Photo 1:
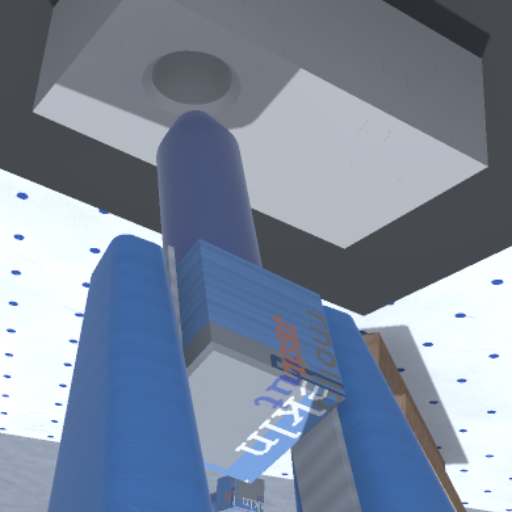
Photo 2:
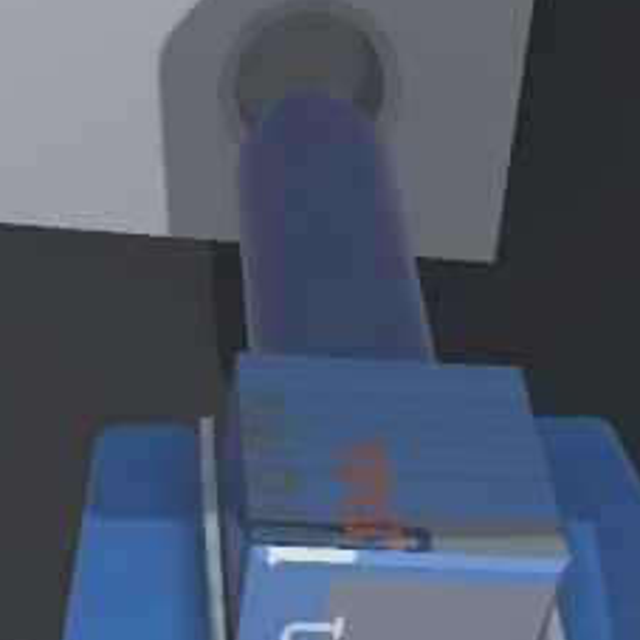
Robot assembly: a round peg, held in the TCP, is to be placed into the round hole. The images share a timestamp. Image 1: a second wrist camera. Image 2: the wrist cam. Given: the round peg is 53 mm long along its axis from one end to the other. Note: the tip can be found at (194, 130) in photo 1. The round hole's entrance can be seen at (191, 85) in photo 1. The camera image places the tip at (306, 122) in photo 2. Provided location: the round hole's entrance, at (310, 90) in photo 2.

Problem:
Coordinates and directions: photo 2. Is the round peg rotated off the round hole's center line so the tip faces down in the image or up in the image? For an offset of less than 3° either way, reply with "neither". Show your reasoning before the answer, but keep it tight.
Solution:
Tip at (306, 122)
50 mm back along its center line: (380, 624)
If it were straight, that would be at (372, 296)
The difference has a component of 352.4 px down in the image
At about 18.84 px/mm, that's 352.4 / 18.84 = 18.7 mm
Its rear end leans asin(18.7 / 50) = 22° that way, so its tip points up in the image
Answer: Up
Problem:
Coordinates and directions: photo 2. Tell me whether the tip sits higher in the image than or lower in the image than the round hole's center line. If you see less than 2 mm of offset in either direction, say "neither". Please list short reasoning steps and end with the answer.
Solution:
Tip at (306, 122), round hole at (310, 90)
Gap along the axis ≈ 8.3 mm
Pushed straight in, it lands at (300, 104)
Its miss has a component of 13.9 px down in the image
Scale that way ≈ 13.07 px/mm
Offset = 13.9 / 13.07 = 1.1 mm
Answer: neither
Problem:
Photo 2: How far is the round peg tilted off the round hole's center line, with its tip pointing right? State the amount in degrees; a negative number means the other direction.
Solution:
-2
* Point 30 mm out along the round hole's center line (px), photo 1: (170, 266)
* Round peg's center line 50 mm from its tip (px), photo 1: (230, 399)
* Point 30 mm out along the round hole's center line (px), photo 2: (342, 162)
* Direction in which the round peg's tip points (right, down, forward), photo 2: [-0.02, -0.69, 0.73]
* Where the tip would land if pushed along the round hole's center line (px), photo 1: (199, 83)
